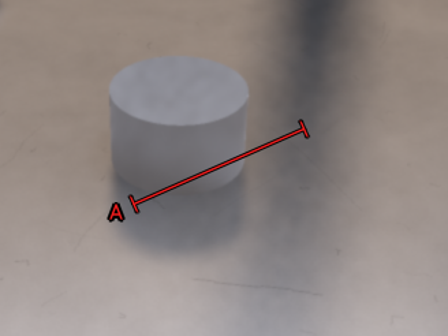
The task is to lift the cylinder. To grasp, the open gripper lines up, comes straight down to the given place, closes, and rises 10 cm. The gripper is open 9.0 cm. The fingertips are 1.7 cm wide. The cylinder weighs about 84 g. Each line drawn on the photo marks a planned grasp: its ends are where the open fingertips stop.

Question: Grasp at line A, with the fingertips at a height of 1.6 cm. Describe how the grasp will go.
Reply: It slips out as the fingers close.
